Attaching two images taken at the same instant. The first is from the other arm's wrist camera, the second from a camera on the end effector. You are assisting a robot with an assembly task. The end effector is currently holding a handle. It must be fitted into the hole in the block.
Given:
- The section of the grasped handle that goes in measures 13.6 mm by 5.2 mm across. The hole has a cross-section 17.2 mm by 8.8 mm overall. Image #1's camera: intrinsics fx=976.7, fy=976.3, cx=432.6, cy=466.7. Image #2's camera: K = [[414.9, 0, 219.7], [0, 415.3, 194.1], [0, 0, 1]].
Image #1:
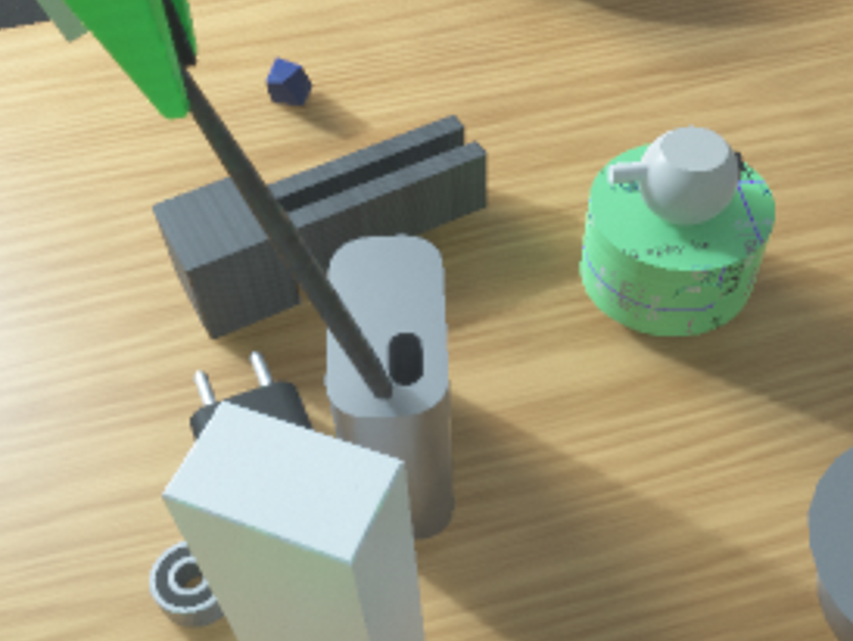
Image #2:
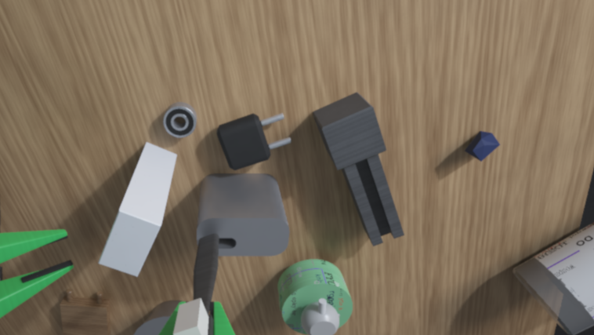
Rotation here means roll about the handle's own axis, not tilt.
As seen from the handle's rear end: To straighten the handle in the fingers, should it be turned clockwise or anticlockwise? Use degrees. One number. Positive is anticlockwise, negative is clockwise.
-20.0
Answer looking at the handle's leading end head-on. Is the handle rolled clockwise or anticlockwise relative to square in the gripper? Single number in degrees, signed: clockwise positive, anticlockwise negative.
20.0
